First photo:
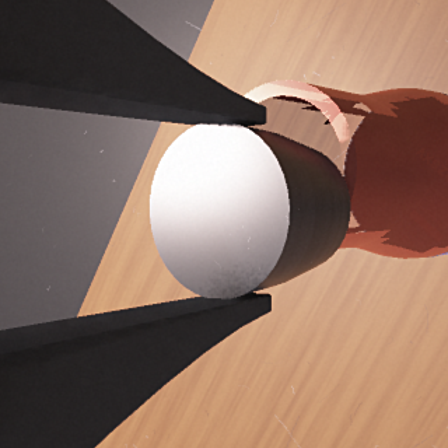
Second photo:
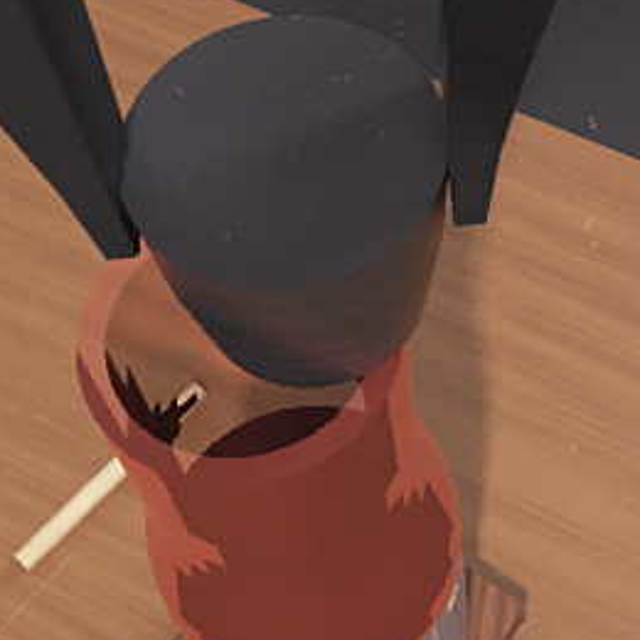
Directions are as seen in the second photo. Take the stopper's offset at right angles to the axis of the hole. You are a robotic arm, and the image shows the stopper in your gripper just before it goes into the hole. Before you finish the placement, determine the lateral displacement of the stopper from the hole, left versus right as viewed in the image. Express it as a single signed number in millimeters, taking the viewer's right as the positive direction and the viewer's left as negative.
+9 mm
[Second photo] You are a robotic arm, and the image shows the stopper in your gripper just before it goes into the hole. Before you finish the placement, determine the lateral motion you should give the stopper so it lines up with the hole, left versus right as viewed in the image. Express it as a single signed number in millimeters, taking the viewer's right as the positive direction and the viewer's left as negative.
-9 mm
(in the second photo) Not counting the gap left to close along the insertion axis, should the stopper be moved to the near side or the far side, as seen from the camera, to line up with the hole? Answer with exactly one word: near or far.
near
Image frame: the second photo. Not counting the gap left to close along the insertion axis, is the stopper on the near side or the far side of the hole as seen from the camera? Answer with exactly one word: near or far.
far
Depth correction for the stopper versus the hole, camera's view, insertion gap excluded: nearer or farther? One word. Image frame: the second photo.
nearer
